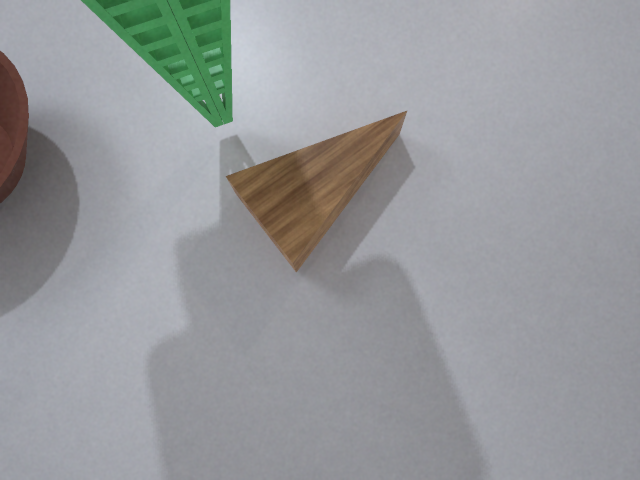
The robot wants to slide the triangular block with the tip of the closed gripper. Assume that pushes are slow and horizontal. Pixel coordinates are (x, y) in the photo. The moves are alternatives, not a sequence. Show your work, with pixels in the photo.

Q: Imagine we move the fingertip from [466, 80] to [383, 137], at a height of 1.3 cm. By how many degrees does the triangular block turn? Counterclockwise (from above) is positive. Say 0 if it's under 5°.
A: Center of mass: [311, 190]
The line of the push goes through the center of mass.
That leaves almost no lever to turn it.
Answer: 0

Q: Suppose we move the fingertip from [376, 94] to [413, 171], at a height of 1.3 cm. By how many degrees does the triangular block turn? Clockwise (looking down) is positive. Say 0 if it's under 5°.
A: Center of mass: [311, 190]
Looking along the push, its line passes 4.3 cm left of the center of mass.
Pushing on the left turns it clockwise.
Answer: 28

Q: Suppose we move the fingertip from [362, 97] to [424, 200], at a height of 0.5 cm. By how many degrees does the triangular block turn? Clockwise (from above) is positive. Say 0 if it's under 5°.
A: Center of mass: [311, 190]
Looking along the push, its line passes 4.3 cm left of the center of mass.
Pushing on the left turns it clockwise.
Answer: 40

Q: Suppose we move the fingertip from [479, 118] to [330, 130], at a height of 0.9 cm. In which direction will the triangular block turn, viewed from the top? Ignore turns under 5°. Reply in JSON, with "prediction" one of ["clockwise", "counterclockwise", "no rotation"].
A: Center of mass: [311, 190]
Looking along the push, its line passes 2.8 cm right of the center of mass.
Pushing on the right turns it counterclockwise.
Answer: {"prediction": "counterclockwise"}

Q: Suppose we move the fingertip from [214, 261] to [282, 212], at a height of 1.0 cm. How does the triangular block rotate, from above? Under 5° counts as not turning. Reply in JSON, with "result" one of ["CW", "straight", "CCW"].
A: Center of mass: [311, 190]
The line of the push goes through the center of mass.
That leaves almost no lever to turn it.
Answer: {"result": "straight"}

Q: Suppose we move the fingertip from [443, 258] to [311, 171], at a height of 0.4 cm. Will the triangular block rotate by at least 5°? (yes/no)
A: Center of mass: [311, 190]
Looking along the push, its line passes 0.9 cm right of the center of mass.
Pushing on the right turns it counterclockwise.
Answer: yes

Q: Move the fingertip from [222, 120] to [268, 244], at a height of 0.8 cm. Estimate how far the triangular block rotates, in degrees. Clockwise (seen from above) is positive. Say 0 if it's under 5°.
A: Center of mass: [311, 190]
Looking along the push, its line passes 2.5 cm right of the center of mass.
Pushing on the right turns it counterclockwise.
Answer: -43
